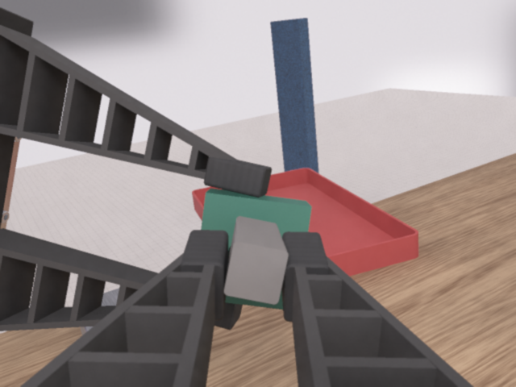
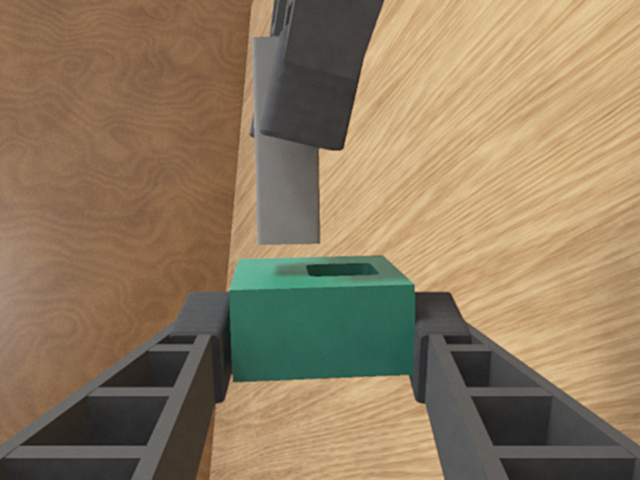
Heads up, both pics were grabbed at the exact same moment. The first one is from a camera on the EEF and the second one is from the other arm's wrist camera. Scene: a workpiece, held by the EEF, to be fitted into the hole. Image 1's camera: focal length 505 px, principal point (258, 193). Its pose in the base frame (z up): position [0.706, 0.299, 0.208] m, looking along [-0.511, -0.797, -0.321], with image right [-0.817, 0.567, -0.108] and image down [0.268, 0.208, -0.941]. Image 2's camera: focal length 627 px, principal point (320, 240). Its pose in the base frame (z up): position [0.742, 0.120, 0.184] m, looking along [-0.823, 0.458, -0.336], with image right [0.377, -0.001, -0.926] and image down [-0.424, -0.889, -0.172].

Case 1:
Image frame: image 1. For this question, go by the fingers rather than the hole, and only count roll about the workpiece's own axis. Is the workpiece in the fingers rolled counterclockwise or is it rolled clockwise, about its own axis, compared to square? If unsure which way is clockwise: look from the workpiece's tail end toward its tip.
Clockwise

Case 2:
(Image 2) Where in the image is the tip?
(290, 240)

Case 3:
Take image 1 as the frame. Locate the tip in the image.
(253, 239)

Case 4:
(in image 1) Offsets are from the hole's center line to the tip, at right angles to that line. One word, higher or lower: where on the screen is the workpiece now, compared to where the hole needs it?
higher

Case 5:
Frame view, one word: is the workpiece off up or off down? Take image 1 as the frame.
up

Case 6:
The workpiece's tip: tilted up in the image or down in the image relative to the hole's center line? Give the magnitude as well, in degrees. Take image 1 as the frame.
0°

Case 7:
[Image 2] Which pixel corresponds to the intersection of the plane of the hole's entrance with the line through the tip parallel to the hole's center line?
(290, 270)

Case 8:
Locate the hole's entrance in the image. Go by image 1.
(249, 268)

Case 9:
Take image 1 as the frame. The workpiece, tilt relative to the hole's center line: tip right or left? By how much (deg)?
Left, 1°

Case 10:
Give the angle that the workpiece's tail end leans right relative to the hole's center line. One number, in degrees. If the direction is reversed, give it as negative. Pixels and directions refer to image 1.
1

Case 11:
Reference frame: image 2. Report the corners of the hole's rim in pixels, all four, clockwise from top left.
(305, 264), (369, 262), (380, 274), (309, 277)

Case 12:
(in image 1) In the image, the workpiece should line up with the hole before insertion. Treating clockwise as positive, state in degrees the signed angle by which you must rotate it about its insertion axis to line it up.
-4°

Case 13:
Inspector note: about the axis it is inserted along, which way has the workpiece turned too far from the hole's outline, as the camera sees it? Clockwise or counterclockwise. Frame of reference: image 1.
clockwise

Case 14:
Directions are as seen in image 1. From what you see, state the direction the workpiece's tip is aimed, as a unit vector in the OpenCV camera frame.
[-0.02, -0.10, 0.99]

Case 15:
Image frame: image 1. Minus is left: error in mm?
1.4 mm

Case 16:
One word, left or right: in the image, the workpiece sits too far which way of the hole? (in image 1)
right

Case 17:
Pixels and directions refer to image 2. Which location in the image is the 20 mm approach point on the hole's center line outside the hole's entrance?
(340, 173)

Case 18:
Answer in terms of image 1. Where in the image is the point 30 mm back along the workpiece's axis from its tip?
(255, 263)

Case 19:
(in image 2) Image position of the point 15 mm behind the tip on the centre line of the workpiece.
(288, 167)

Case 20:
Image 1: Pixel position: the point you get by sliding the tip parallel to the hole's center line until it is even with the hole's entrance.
(253, 236)

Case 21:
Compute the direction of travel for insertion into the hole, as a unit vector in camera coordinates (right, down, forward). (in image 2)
[0.01, 0.99, 0.14]

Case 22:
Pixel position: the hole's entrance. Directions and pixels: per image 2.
(341, 269)

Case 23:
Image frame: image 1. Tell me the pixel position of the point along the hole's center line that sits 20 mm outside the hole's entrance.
(248, 286)

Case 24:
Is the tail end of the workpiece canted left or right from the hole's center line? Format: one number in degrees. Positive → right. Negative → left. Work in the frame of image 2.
0
